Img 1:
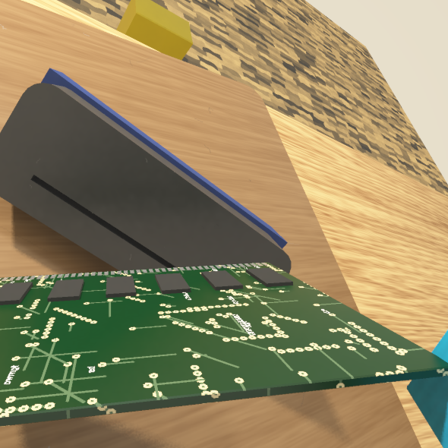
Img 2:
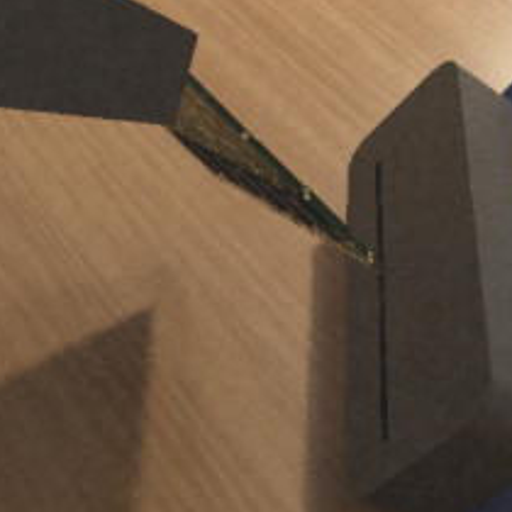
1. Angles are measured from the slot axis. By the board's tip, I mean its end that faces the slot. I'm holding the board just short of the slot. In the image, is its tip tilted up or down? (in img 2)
Down

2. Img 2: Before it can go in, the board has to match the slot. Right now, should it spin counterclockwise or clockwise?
clockwise

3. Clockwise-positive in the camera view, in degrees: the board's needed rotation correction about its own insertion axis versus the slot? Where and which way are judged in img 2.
36°

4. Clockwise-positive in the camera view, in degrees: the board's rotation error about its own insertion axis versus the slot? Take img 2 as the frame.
-36°

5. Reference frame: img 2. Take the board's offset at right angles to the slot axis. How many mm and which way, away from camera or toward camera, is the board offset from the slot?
3.8 mm away from the camera.

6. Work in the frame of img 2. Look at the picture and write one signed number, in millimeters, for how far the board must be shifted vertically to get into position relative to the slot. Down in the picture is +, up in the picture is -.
+2.8 mm

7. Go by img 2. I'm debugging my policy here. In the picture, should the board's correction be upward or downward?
Downward

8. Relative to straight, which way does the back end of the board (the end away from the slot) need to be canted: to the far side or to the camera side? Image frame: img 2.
Far side

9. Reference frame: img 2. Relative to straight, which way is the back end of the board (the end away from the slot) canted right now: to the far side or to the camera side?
Camera side

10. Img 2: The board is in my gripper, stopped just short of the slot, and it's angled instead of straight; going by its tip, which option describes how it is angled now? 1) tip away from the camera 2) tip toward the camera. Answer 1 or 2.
1
